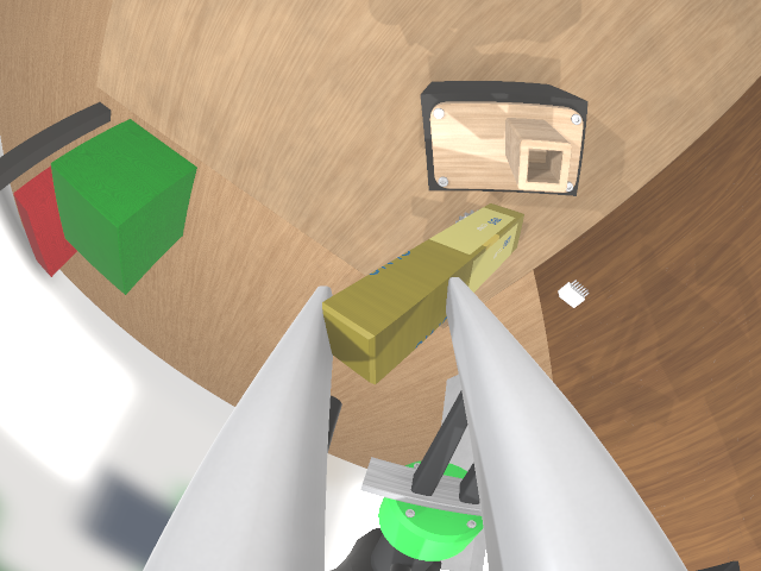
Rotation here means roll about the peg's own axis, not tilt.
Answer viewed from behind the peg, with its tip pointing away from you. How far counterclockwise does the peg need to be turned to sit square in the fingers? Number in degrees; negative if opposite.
6
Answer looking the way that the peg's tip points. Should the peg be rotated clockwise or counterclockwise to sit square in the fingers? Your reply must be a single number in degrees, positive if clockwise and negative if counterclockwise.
-6
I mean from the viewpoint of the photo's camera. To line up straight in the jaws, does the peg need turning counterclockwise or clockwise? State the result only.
Counterclockwise
